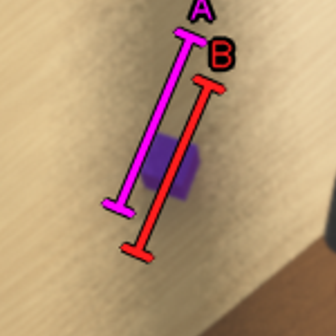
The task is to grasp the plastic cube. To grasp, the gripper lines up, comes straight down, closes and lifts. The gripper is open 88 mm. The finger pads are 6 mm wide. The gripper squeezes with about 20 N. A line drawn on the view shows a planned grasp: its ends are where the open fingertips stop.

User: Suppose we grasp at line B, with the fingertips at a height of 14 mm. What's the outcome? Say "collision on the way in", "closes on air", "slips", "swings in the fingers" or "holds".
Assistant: holds
